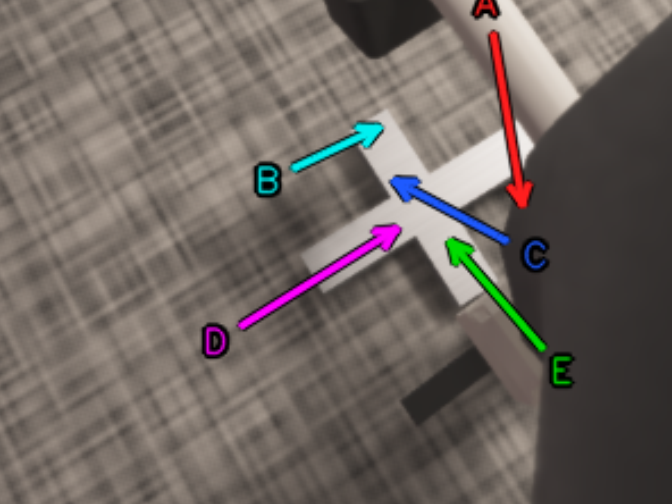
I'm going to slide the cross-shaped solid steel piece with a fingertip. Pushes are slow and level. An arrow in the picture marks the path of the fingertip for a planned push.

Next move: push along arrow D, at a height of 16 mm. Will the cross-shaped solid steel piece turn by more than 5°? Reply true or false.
false

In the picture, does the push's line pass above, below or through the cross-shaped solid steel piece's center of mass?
Through it

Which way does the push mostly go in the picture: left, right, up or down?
right
